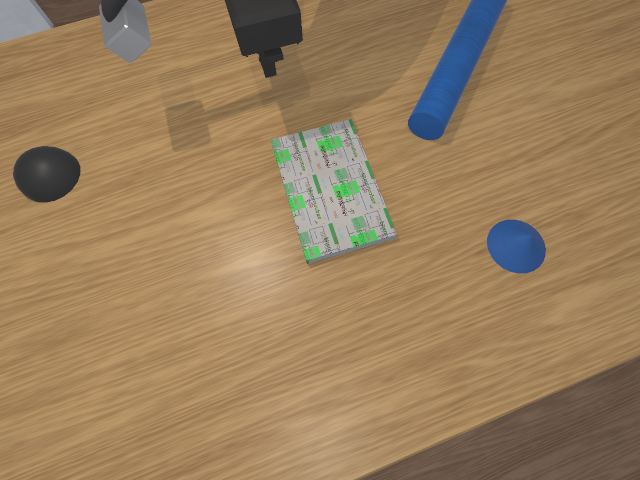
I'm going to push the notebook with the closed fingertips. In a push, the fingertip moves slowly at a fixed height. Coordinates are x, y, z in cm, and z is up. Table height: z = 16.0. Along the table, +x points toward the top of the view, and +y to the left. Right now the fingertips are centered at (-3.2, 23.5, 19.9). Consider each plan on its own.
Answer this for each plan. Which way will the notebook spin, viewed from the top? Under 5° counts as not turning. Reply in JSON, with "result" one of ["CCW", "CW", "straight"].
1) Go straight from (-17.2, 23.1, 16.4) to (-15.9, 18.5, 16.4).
{"result": "straight"}
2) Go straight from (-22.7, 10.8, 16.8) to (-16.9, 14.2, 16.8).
{"result": "CCW"}
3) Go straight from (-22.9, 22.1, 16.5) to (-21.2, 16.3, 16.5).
{"result": "CCW"}
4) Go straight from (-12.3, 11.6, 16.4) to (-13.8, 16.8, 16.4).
{"result": "CCW"}
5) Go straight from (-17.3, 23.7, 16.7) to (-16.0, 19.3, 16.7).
{"result": "straight"}
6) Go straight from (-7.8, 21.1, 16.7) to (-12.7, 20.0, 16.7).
{"result": "CCW"}
